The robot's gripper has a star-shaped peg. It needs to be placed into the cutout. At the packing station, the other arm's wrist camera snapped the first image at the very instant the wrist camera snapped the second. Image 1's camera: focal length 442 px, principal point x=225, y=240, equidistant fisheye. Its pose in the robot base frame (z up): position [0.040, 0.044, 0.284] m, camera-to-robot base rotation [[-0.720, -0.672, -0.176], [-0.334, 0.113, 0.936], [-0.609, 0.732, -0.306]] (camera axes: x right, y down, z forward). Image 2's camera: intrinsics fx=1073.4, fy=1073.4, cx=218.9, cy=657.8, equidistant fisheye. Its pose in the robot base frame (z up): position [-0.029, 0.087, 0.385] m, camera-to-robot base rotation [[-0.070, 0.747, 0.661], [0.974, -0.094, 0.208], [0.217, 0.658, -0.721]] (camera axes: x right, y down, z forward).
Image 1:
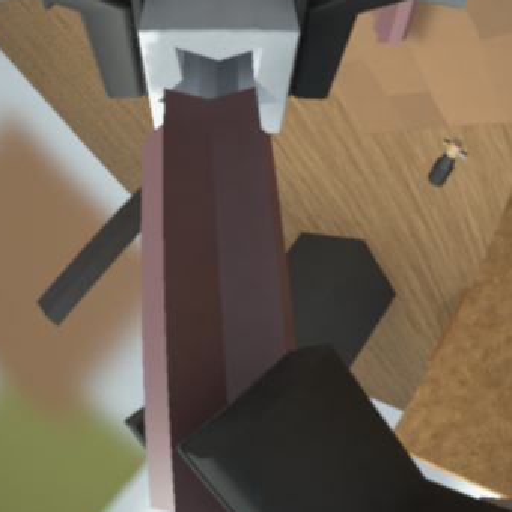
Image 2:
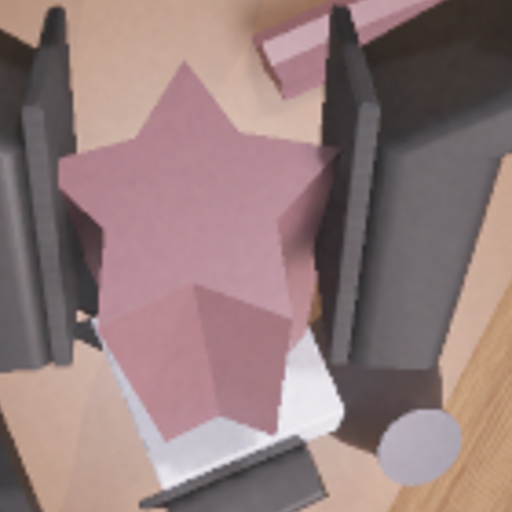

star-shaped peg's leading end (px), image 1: x=208, y=123
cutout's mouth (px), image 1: x=218, y=87
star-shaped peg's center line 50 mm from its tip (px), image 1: x=223, y=383
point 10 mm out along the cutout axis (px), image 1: x=218, y=123
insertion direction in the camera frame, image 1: [-0.01, -0.91, 0.41]
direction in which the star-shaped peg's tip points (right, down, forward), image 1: [-0.06, -0.93, 0.35]
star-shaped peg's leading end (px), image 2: x=217, y=366
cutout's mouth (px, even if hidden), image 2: x=216, y=362
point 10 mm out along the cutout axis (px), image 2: x=211, y=353
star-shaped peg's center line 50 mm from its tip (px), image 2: x=201, y=269
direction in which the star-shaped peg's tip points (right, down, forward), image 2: [0.03, -0.06, 1.00]
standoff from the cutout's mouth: 10.0 mm
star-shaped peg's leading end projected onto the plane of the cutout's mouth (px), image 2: x=222, y=374
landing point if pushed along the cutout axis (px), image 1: x=208, y=88

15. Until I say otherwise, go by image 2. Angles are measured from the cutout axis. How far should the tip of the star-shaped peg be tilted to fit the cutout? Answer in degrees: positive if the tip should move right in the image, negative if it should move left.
+2°

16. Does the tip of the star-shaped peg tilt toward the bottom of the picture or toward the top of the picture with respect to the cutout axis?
down

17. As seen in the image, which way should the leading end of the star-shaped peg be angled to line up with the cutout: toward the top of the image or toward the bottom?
top

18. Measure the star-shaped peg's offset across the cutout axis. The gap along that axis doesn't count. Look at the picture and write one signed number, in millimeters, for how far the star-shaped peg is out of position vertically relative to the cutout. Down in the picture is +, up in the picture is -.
+1.9 mm

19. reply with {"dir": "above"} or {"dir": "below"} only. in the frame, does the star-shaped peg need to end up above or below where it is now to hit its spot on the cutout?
{"dir": "above"}

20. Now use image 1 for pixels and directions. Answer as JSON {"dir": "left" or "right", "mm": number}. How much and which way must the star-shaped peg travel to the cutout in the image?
{"dir": "right", "mm": 2.1}

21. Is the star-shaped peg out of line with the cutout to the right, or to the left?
left

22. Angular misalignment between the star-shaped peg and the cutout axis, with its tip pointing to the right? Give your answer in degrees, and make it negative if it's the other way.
-3

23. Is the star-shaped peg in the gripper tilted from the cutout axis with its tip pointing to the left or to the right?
left

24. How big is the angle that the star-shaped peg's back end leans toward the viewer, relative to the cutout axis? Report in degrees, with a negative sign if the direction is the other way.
-3

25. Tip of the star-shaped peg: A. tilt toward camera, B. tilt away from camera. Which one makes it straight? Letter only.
B
